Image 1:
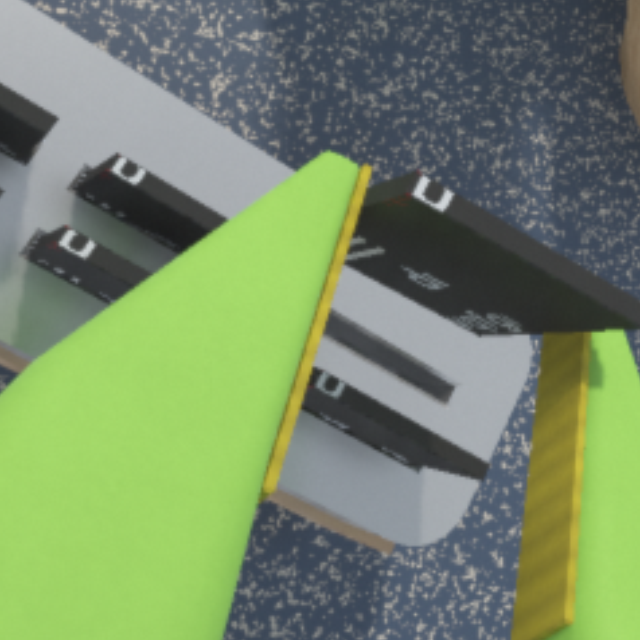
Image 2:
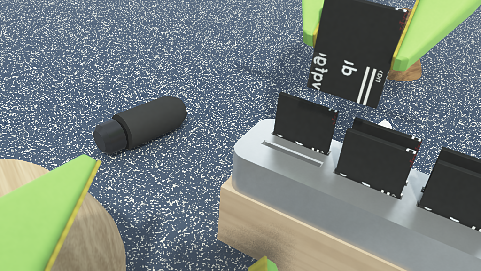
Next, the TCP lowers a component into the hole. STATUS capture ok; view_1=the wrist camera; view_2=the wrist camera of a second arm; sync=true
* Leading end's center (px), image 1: (388, 277)
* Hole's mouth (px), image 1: (378, 352)
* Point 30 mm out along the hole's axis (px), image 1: (481, 357)
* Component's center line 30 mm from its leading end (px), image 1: (523, 254)
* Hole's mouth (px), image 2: (291, 153)
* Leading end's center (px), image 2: (341, 96)
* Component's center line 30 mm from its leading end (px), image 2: (364, 8)
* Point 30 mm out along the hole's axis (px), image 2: (303, 85)
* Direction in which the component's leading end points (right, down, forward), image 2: [-0.08, 0.80, 0.60]
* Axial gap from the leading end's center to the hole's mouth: 31.4 mm
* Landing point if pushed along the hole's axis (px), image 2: (323, 169)
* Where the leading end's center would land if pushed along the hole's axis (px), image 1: (293, 285)
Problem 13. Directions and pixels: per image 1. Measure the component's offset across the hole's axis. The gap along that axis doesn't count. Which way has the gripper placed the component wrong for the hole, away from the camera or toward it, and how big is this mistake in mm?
Toward the camera, 11.6 mm.
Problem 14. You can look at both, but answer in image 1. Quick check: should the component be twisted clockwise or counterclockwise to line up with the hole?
clockwise
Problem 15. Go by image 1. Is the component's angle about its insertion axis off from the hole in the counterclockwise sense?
Yes.
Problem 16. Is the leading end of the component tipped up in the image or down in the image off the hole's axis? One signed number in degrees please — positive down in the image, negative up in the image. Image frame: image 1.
2
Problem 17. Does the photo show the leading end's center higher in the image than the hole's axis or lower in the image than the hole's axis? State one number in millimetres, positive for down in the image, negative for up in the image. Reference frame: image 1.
-8.4
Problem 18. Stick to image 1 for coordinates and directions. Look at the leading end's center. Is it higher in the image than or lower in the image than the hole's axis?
Higher
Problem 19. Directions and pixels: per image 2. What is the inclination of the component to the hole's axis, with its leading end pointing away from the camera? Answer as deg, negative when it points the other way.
1
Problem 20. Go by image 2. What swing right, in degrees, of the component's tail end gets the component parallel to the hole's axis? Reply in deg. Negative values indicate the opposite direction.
-1
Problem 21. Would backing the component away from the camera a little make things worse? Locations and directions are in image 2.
No
